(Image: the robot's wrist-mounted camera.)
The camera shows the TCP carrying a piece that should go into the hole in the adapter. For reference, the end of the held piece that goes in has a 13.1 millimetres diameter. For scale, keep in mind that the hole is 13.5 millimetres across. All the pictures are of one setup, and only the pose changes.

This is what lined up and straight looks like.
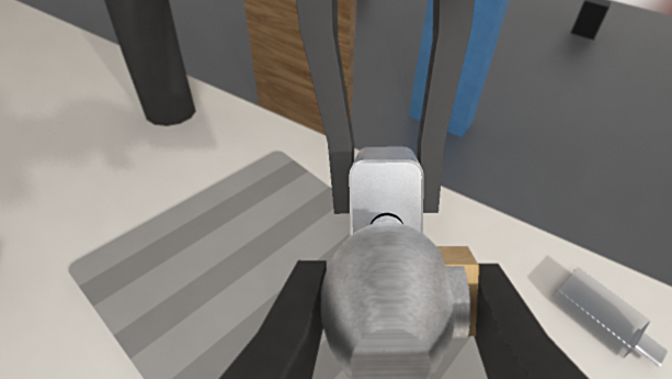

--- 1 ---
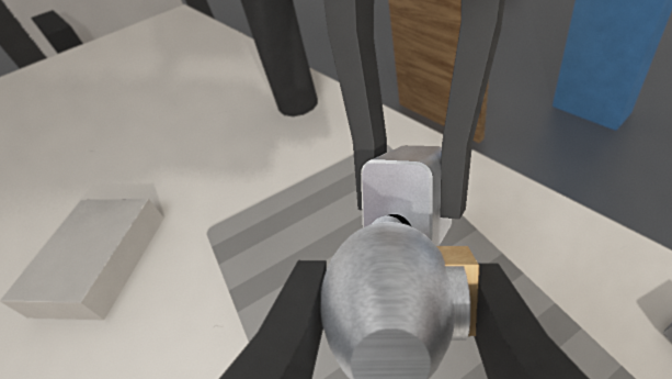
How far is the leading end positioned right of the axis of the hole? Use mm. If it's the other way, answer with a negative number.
-3
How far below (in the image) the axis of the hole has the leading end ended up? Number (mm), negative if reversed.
0
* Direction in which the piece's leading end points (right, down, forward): [-0.02, -0.18, 0.98]

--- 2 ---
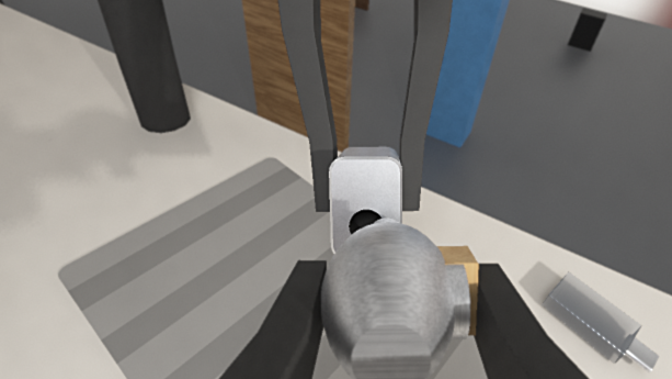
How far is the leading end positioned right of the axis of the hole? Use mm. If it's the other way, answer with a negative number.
+8
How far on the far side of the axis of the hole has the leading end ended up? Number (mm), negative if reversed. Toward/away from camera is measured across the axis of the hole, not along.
+1
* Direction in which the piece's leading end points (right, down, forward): [-0.02, -0.16, 0.99]

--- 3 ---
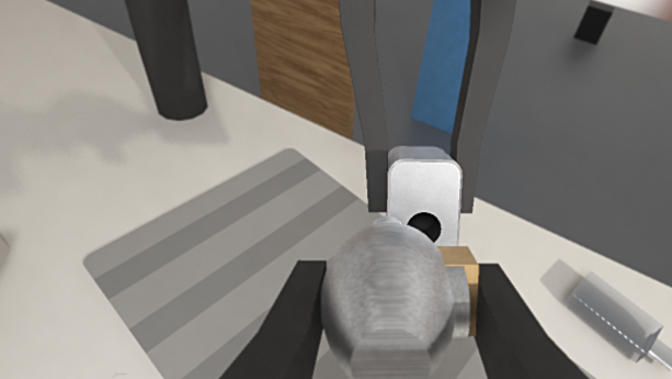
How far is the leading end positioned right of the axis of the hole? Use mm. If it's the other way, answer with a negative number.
-14
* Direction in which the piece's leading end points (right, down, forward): [-0.02, -0.18, 0.98]

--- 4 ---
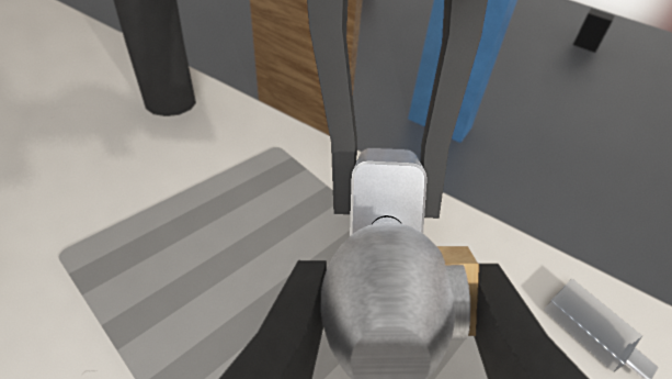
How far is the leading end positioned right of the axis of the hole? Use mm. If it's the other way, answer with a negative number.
0
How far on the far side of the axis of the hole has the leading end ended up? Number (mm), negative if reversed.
0
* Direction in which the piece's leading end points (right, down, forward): [-0.02, -0.16, 0.99]

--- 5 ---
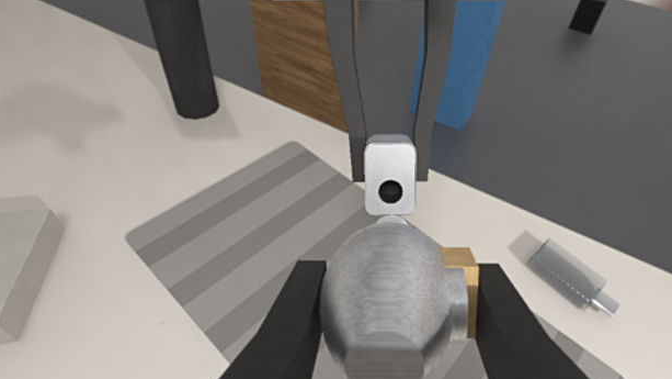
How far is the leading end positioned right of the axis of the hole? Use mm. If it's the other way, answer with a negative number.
-1
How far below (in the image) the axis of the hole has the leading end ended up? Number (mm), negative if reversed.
-3
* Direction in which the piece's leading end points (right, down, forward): [0.02, -0.19, 0.98]
